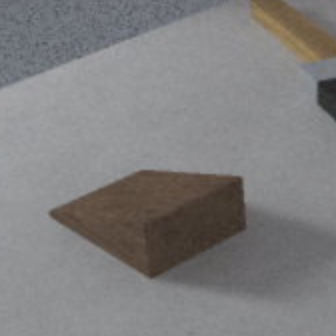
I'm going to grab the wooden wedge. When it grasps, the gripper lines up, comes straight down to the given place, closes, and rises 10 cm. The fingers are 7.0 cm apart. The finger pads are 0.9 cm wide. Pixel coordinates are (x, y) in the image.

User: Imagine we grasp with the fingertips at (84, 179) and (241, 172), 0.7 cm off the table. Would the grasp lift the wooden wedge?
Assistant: No.
